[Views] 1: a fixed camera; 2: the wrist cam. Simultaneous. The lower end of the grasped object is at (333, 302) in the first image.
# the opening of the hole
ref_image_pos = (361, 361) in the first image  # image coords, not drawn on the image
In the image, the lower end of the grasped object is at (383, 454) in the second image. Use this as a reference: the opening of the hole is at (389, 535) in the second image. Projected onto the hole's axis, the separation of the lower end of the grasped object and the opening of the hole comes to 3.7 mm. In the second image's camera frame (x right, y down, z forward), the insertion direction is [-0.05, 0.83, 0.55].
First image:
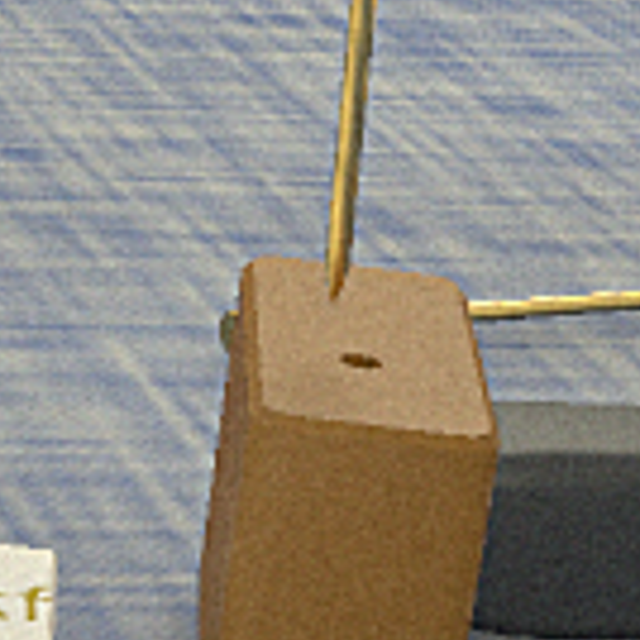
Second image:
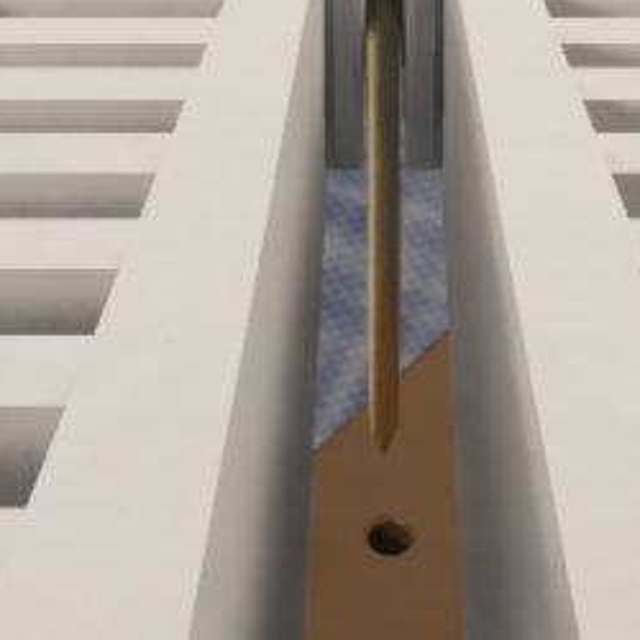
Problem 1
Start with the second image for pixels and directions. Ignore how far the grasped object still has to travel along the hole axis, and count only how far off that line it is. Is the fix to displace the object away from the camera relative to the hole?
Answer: No
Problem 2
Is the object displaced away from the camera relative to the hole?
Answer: Yes
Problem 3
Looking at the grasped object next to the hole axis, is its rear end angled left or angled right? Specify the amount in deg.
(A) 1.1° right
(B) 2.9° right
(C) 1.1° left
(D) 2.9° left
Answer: D
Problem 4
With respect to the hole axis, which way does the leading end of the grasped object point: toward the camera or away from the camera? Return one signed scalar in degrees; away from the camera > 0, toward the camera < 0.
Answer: -0.7
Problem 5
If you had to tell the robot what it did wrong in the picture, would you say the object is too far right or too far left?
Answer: I'd say it's too far left.
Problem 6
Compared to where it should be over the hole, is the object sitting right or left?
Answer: left
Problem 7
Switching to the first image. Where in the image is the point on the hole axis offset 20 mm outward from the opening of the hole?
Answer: (398, 118)
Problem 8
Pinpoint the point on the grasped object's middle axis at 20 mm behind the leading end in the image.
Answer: (357, 59)
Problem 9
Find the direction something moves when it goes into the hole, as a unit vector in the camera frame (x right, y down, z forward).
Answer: [-0.11, 0.94, 0.32]
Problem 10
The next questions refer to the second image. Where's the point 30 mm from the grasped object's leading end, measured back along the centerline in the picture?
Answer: (383, 86)
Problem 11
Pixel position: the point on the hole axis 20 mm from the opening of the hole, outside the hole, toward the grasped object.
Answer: (405, 309)
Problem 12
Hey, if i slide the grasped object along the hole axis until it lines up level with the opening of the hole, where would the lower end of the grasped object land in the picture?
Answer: (381, 493)
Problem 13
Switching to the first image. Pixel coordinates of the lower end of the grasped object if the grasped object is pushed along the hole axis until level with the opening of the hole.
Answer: (327, 346)
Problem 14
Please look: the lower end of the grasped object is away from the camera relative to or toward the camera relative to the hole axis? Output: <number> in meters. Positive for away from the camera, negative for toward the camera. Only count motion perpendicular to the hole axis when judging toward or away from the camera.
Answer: 0.002
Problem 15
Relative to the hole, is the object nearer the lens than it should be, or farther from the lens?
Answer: Farther
